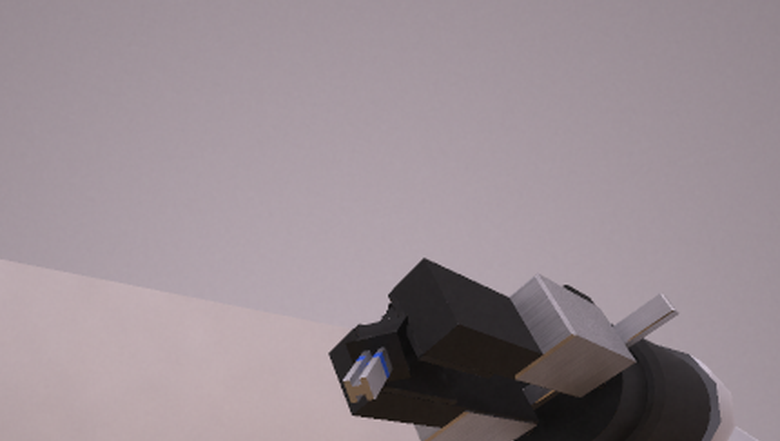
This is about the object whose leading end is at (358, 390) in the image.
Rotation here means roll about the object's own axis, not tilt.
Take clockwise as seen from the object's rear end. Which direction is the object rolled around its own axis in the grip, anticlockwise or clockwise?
anticlockwise
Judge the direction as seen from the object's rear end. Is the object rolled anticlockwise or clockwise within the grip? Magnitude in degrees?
29 degrees anticlockwise
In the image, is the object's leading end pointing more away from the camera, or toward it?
toward
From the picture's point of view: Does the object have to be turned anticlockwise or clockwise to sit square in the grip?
anticlockwise
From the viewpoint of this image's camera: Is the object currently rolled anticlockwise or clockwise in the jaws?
clockwise
